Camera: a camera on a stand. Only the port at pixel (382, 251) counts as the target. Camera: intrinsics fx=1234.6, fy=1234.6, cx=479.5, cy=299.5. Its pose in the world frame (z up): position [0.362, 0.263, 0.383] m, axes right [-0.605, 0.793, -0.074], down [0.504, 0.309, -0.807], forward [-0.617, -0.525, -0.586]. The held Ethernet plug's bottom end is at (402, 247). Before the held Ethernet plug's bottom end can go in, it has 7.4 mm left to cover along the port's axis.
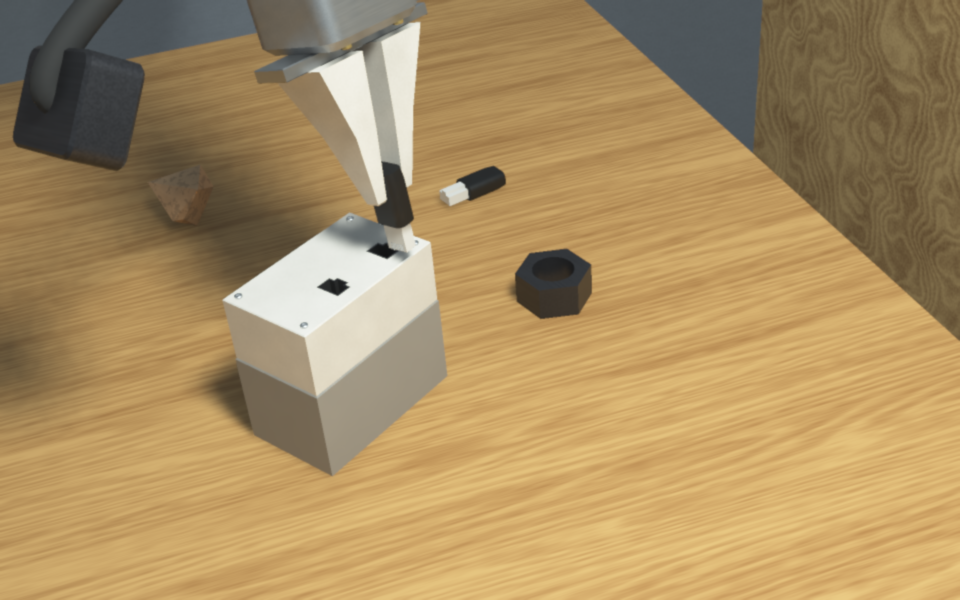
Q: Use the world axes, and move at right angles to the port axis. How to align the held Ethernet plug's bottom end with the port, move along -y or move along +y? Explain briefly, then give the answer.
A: Move right ≈ -10.0 mm, along [-0.71, 0.71, 0.00]
Move to the far side ≈ 10.3 mm, along [-0.71, -0.71, 0.00]
y: -10.0 × 0.71 + 10.3 × -0.71 = -14.4 mm
Answer: -y

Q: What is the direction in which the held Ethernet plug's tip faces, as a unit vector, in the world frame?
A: [-0.03, 0.11, -0.99]

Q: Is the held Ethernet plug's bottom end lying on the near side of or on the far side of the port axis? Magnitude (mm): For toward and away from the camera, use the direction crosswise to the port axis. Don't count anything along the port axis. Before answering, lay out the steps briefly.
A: Tip at (402, 247), port at (382, 251)
Gap along the axis ≈ 7.4 mm
Pushed straight in, it lands at (404, 259)
Its miss has a component of 11.5 px to the near side
Scale that way ≈ 1.12 px/mm
Offset = 11.5 / 1.12 = 10.3 mm
Answer: 10.3 mm to the near side

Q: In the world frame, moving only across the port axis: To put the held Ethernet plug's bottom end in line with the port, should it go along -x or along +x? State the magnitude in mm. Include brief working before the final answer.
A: Move right ≈ -10.0 mm, along [-0.71, 0.71, 0.00]
Move to the far side ≈ 10.3 mm, along [-0.71, -0.71, 0.00]
x: -10.0 × -0.71 + 10.3 × -0.71 = -0.2 mm
Answer: 0.2 mm -x

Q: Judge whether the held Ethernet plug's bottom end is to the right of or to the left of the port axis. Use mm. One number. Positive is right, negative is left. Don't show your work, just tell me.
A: 10.0

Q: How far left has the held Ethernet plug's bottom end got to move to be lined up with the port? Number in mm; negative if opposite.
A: 10.0

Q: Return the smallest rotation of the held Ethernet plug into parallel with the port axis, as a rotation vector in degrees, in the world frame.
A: [-6, -2, 0]

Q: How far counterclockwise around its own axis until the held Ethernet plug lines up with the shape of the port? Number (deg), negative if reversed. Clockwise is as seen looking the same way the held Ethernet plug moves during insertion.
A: 0

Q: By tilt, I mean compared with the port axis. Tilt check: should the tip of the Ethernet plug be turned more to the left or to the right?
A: left

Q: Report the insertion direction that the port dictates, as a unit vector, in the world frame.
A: [0.00, 0.00, -1.00]
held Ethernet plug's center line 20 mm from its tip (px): (393, 211)
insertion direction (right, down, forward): [0.07, 0.81, 0.59]
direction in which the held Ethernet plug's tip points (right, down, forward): [0.18, 0.82, 0.54]
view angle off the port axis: 57°
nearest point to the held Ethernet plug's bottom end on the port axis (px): (380, 238)
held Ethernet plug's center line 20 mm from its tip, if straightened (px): (397, 212)
